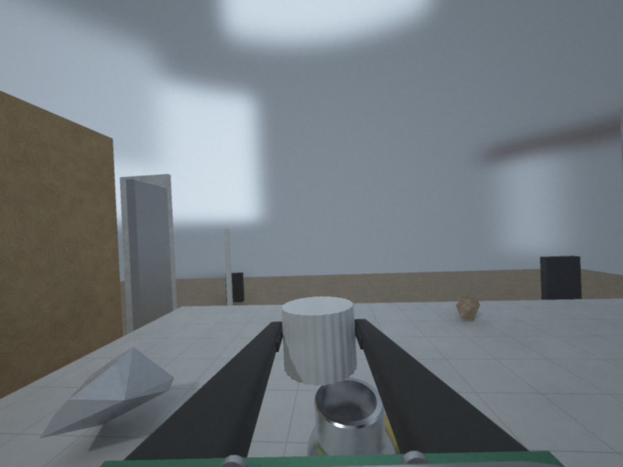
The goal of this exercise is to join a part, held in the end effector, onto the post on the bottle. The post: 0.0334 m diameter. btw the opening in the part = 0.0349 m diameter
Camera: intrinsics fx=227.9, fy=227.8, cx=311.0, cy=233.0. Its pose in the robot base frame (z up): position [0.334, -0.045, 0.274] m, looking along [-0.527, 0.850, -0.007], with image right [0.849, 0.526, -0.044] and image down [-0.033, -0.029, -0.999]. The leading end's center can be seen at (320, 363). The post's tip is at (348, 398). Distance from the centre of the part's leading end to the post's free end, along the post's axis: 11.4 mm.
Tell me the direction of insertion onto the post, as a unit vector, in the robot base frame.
[0.00, 0.00, -1.00]
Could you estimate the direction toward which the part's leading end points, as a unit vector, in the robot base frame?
[0.04, -0.05, -1.00]
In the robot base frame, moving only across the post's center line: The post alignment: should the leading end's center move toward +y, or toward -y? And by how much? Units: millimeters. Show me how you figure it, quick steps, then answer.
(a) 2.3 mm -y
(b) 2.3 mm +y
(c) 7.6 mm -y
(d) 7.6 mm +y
Move to the right ≈ 13.3 mm, along [0.88, 0.47, 0.00]
Move further from the camera ≈ -9.7 mm, along [-0.47, 0.88, 0.00]
y: 13.3 × 0.47 + -9.7 × 0.88 = -2.3 mm
So: a
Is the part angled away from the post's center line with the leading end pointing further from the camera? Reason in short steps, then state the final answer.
If it were straight, the part would be seen about 60° from end-on
It's seen about 63° from end-on
Its upper end leans 63 - 60 = 3° further from the camera, so its leading end points nearer to the camera
So: no
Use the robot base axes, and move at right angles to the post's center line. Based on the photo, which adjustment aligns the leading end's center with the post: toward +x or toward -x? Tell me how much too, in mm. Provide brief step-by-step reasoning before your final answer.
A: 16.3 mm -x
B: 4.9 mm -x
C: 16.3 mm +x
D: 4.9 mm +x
Move to the right ≈ 13.3 mm, along [0.88, 0.47, 0.00]
Move further from the camera ≈ -9.7 mm, along [-0.47, 0.88, 0.00]
x: 13.3 × 0.88 + -9.7 × -0.47 = 16.3 mm
So: C
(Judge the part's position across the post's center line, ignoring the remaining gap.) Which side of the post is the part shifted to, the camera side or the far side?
The far side, 9.7 mm.
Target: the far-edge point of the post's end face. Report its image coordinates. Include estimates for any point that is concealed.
(345, 377)
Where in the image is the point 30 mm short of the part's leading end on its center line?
(317, 306)
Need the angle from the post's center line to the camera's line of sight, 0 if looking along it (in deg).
54 degrees
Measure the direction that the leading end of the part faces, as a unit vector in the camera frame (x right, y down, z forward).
[0.05, 1.00, -0.05]
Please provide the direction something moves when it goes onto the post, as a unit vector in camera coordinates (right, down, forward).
[0.04, 1.00, 0.01]
